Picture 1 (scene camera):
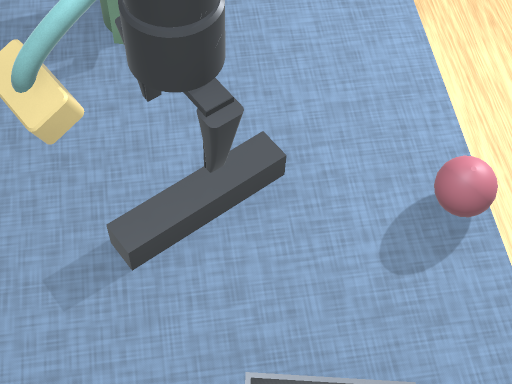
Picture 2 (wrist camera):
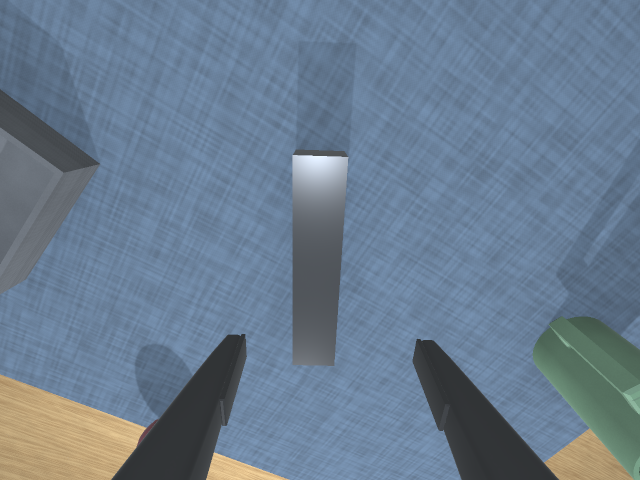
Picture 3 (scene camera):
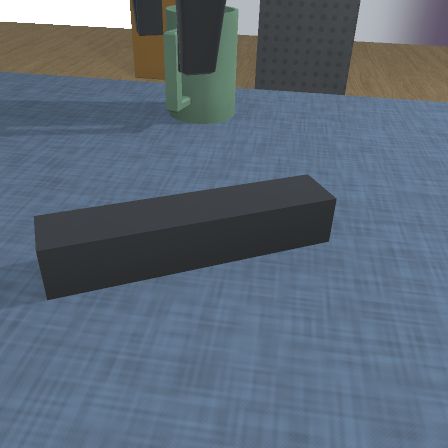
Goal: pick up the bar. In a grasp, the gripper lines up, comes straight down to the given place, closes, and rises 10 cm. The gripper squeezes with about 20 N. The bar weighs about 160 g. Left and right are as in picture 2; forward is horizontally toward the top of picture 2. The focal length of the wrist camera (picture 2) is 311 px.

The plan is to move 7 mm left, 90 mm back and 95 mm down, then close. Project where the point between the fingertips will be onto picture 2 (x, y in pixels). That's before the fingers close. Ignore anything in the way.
[316, 353]

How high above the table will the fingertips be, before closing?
18 mm

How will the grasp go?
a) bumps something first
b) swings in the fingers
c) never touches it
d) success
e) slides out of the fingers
d

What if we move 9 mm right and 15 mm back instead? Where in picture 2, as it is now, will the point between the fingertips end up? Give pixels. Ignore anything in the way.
[349, 372]

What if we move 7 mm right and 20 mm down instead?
[343, 319]

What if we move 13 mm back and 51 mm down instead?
[327, 306]

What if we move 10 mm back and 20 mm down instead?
[329, 335]
